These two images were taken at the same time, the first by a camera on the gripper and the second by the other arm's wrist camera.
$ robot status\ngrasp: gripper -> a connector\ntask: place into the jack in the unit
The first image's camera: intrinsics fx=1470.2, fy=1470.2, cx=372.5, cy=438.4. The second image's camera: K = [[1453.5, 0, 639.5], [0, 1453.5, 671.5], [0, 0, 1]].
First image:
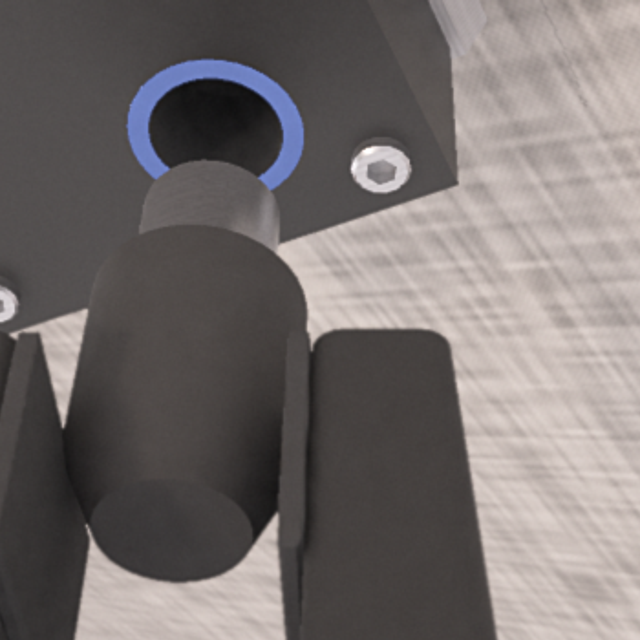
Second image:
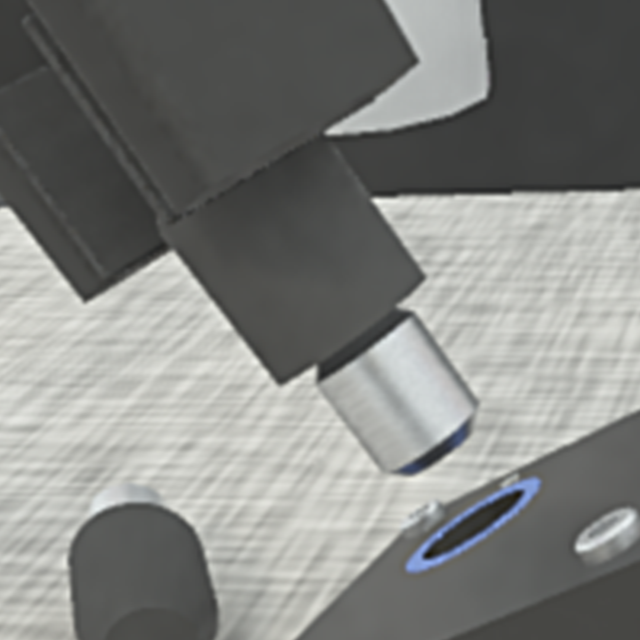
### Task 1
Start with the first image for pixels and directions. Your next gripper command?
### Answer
Swing the connector's tail end 3° away from the camera, pivoting on its tip. Move the connector 1.7 mm toward the camera. Then guide it straight in.

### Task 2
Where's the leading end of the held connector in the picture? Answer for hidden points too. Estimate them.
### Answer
(213, 204)

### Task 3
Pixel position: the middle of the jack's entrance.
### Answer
(215, 134)

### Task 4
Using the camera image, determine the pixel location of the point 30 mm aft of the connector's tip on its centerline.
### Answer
(181, 454)

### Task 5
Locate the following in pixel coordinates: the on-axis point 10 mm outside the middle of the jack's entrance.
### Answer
(207, 206)

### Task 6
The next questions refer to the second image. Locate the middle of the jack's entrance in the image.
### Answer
(473, 524)

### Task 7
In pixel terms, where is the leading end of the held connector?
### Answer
(441, 451)

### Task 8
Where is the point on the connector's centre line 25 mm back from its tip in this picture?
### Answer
(278, 230)

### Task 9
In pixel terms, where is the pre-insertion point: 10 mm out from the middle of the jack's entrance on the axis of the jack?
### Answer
(415, 440)

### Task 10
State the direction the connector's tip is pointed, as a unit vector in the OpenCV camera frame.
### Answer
[0.55, 0.76, 0.36]

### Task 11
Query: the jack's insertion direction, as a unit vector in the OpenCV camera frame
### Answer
[0.52, 0.79, 0.33]

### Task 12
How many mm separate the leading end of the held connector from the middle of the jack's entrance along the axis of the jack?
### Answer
7.6 mm

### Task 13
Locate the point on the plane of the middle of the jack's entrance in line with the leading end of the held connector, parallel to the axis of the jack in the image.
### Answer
(484, 514)

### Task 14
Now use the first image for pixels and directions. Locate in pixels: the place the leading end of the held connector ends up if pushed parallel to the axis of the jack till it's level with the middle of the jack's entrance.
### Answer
(219, 149)
